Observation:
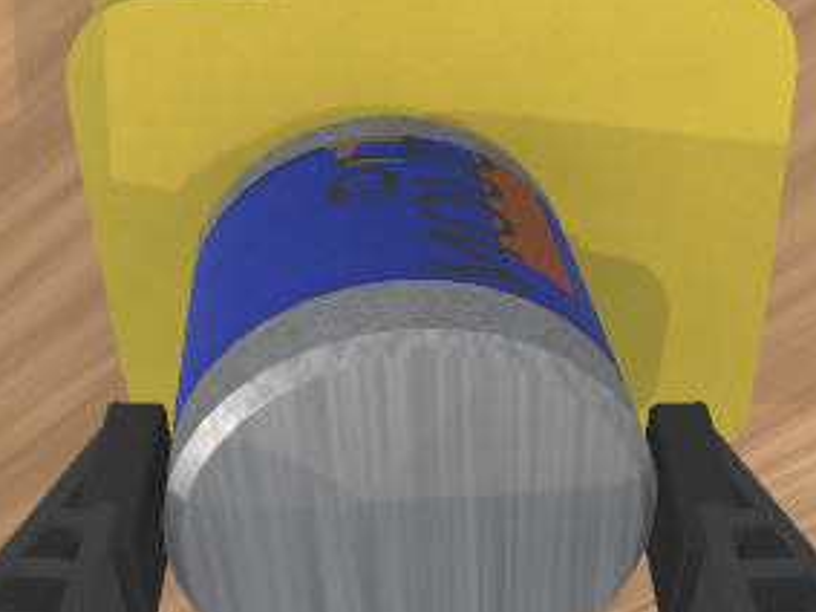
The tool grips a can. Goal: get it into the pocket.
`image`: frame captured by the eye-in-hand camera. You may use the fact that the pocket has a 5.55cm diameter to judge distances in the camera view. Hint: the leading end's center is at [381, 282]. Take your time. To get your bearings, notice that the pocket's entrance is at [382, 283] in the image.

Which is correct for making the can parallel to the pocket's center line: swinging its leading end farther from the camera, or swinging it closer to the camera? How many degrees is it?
3 degrees closer
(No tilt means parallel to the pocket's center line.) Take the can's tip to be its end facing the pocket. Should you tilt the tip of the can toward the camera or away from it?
toward
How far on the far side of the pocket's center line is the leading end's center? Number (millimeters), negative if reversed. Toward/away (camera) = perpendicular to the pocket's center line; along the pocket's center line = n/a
-3
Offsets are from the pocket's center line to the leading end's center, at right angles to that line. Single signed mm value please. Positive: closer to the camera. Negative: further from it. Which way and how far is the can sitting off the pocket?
3
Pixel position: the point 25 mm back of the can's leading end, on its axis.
[394, 387]
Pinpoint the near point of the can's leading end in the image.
[385, 124]
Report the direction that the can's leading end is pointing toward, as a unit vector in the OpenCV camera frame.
[-0.08, -0.46, 0.89]
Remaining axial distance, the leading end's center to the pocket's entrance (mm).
4 mm
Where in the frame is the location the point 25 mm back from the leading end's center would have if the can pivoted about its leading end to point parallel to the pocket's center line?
[377, 394]
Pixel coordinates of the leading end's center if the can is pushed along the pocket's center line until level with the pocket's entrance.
[381, 266]
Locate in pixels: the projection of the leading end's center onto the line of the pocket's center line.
[381, 300]
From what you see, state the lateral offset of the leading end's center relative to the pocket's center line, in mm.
3
